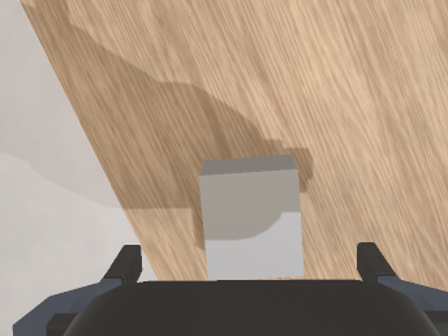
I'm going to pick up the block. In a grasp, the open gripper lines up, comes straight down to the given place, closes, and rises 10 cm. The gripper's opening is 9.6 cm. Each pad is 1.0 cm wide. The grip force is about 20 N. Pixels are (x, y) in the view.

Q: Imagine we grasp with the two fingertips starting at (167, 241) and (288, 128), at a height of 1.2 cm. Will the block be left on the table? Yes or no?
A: Yes
